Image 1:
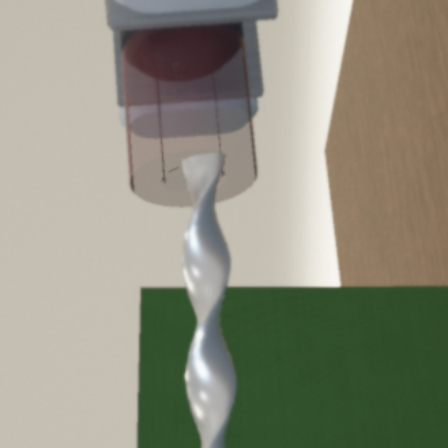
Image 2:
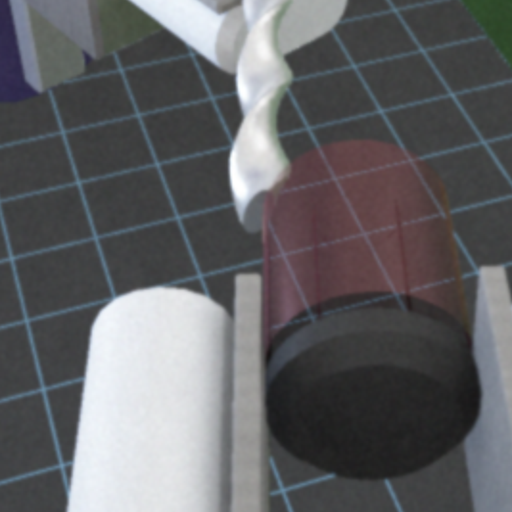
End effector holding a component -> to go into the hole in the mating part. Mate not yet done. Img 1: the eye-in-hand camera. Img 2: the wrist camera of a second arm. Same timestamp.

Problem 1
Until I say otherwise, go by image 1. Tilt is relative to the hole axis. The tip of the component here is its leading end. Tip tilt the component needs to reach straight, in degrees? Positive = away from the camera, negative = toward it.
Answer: +2°
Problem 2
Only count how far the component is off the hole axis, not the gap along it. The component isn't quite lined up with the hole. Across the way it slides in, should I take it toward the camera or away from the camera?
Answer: away
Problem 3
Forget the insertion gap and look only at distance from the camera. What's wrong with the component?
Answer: Too close to the camera.
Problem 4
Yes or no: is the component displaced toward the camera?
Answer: Yes
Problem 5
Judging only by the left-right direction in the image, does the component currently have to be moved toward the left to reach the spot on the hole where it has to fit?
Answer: Yes
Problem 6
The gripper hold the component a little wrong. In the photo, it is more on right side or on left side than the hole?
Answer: Right side
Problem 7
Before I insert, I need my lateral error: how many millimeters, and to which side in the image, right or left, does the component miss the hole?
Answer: 1 mm, right
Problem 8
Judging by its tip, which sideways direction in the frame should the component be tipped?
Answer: Left
